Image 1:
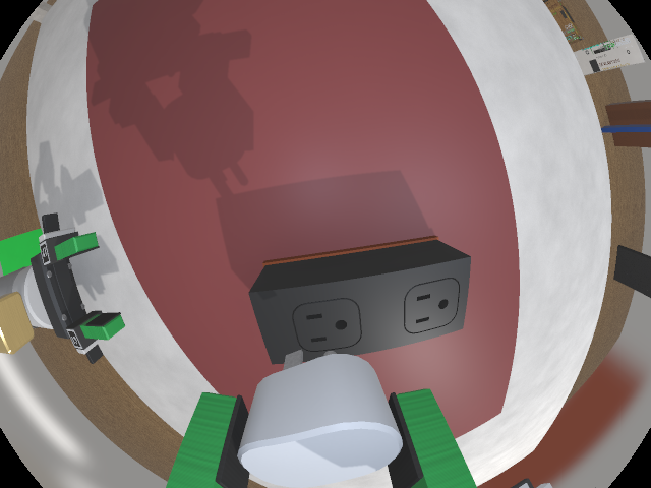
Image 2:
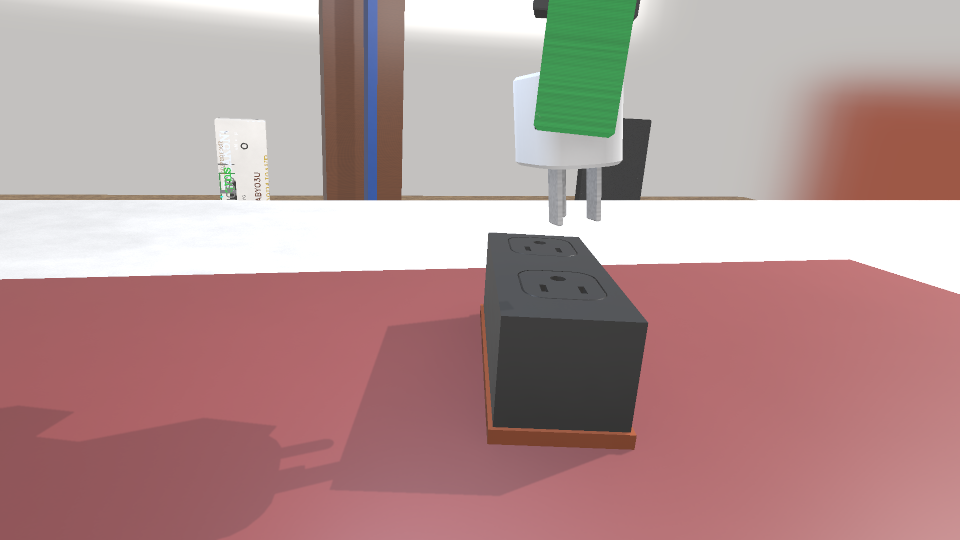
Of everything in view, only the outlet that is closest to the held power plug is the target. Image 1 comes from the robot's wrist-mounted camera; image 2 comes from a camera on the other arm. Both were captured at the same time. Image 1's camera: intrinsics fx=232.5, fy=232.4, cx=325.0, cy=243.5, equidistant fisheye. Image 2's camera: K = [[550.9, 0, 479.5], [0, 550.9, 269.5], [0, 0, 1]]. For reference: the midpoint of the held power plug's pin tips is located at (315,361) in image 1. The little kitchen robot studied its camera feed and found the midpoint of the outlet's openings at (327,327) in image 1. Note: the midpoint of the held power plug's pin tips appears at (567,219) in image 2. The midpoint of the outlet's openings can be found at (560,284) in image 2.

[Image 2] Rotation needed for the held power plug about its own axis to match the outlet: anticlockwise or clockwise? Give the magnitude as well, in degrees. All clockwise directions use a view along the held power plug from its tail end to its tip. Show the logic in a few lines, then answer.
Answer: Across its tip, its midline runs from (546,222) to (587,217)
Matched to the outlet, that would run from (544,221) to (590,218)
So it's rolled about 17° anticlockwise
Final answer: 17° clockwise
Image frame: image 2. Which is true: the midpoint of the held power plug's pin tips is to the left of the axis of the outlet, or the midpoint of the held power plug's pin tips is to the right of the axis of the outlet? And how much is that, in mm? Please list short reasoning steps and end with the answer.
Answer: Tip at (567,219), outlet at (560,284)
Gap along the axis ≈ 22.8 mm
Pushed straight in, it lands at (559,289)
Its miss has a component of 0.2 px to the left
Scale that way ≈ 3.09 px/mm
Offset = 0.2 / 3.09 = 0.1 mm
Final answer: 0.1 mm left
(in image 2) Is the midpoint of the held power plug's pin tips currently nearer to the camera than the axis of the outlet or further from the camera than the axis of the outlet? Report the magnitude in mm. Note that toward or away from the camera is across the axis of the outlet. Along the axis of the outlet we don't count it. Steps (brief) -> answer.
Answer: Image 2: tip at (567,219), outlet at (560,284)
Image 1: tip at (315,361), outlet at (327,327)
Let g be the gap along the axis, d the offset away from image 2's camera, and s the offset to the right in image 2
s ≈ -0.1 mm
In image 2 it looks 20.1 mm out along the axis: 0.95 g + 0.3 d = 20.1
In image 1 it looks -5.5 mm across the axis (right is positive): 0.99 d - 0.12 s = -5.5
Solving: g = 22.9 mm, d = -5.6 mm
Final answer: 5.6 mm nearer
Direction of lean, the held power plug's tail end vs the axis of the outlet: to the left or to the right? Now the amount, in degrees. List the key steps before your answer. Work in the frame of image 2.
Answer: Tip at (567,219)
20 mm back along its center line: (566,154)
If it were straight, that would be at (574,154)
The difference has a component of 7.8 px to the left
At about 3.36 px/mm, that's 7.8 / 3.36 = 2.3 mm
Its tail end leans asin(2.3 / 20) = 7° that way, so its tip points to the right
Final answer: 7° left
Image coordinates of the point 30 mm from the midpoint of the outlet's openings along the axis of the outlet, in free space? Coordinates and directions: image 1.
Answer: (331,375)
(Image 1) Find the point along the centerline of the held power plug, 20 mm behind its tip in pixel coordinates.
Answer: (316,399)
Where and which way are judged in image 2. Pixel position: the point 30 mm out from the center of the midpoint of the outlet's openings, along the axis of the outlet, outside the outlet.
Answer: (570,194)
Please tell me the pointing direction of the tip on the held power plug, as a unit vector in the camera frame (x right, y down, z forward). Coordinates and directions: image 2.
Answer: [0.05, 0.96, 0.26]
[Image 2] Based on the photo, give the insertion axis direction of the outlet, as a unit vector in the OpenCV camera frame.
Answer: [-0.06, 0.95, 0.29]
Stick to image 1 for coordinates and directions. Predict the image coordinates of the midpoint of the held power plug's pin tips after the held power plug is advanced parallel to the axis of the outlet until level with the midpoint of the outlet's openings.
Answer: (315,326)
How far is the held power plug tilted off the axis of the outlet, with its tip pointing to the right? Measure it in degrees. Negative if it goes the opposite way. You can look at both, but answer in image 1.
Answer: -1
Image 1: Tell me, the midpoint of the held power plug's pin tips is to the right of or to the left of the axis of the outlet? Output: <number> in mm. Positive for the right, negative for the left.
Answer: -5.5
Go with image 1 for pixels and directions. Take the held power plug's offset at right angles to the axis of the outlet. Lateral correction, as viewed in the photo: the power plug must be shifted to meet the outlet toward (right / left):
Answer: Right
